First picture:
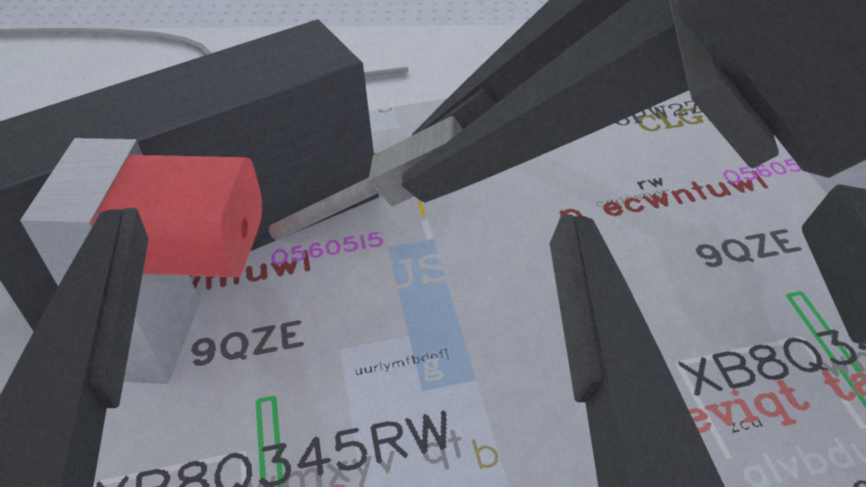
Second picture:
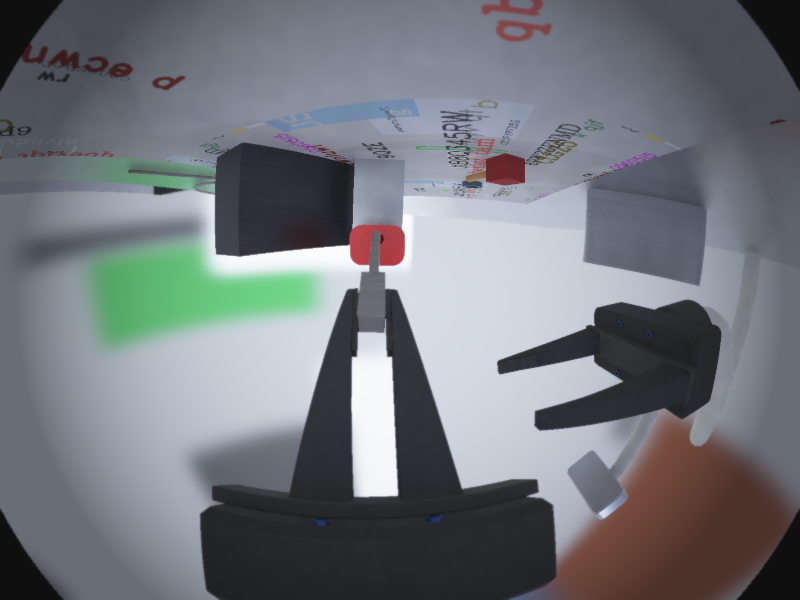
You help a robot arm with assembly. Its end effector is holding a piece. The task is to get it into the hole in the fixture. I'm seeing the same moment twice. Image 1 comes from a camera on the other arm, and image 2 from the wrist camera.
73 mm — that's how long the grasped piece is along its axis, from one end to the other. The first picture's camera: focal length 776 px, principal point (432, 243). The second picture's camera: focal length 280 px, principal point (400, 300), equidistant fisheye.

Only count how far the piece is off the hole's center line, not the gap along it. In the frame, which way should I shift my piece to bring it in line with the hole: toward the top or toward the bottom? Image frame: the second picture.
bottom
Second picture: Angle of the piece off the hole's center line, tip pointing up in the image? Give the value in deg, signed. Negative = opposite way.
+31
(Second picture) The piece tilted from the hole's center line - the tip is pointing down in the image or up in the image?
Up
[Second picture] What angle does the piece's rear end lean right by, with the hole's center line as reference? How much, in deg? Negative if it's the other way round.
-2
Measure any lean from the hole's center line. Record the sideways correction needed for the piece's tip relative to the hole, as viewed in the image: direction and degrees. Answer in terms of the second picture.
Left, 2°
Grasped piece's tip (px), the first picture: (274, 232)
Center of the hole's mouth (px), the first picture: (245, 228)
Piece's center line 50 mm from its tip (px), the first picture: (398, 173)
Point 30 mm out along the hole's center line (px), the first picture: (336, 230)
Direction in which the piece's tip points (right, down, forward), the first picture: [-0.83, 0.35, 0.42]
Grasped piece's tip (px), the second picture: (376, 234)
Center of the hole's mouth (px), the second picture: (378, 238)
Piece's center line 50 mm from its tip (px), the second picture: (372, 288)
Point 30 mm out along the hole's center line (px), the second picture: (379, 241)
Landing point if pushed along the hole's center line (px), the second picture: (376, 233)
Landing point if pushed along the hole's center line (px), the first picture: (248, 231)
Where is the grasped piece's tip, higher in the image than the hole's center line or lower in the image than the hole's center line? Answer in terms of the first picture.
Lower
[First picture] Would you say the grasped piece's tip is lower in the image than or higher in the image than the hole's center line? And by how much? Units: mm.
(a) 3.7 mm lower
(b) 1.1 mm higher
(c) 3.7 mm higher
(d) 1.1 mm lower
d
